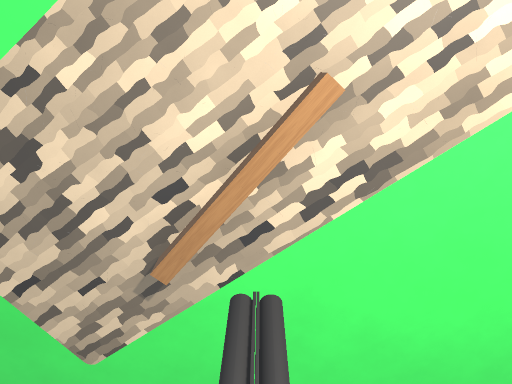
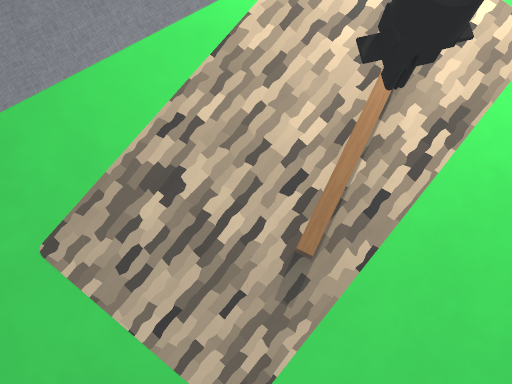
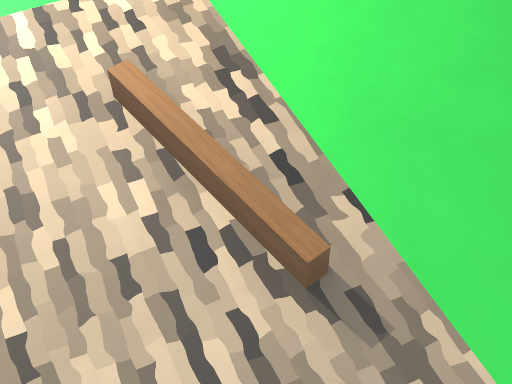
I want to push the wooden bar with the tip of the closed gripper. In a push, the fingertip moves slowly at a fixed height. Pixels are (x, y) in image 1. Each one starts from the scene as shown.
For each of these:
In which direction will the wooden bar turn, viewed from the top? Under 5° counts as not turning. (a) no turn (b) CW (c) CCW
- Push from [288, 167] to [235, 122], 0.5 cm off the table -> c
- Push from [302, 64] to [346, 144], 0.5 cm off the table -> b
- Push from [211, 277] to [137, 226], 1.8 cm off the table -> b
